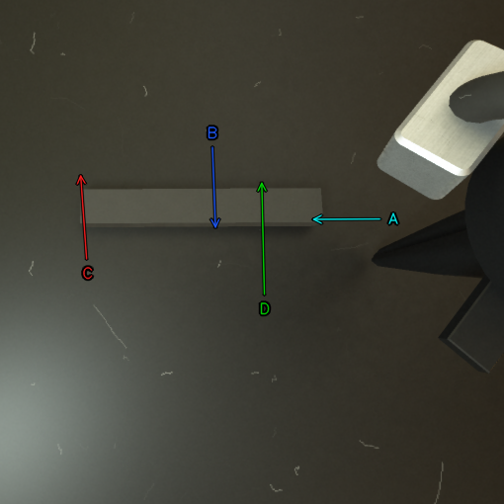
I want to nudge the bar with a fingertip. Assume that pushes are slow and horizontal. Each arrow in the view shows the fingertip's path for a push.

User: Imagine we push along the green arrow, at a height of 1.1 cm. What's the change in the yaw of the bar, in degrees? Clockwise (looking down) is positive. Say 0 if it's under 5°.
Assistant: -21
